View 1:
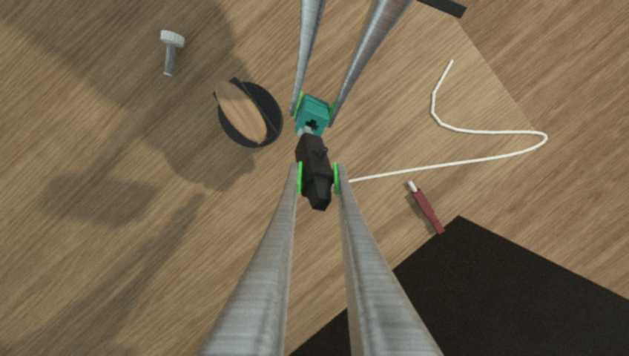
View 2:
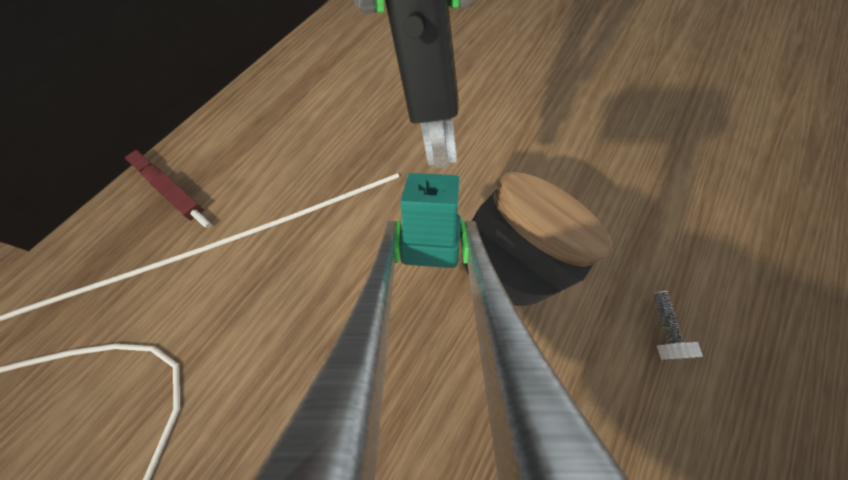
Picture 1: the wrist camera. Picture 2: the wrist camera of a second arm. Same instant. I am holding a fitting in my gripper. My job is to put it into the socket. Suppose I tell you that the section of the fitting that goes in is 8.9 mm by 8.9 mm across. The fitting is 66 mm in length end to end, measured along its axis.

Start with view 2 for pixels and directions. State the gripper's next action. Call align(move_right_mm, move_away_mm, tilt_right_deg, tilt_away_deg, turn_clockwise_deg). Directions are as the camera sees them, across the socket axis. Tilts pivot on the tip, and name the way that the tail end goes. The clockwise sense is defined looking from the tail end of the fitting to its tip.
align(-3.6, -1.5, 9, -1, 1)
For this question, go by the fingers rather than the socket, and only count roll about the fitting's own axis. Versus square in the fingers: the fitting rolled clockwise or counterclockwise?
Clockwise
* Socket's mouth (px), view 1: (311, 126)
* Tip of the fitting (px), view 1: (305, 132)
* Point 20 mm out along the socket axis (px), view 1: (310, 140)
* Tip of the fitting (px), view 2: (442, 161)
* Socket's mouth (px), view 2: (431, 187)
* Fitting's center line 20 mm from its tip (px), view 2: (433, 97)
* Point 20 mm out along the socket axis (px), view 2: (431, 129)
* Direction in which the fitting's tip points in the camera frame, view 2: [0.17, 0.75, 0.64]
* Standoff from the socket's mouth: 8.9 mm
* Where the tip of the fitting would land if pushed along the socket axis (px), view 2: (442, 185)
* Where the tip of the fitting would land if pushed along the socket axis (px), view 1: (305, 126)
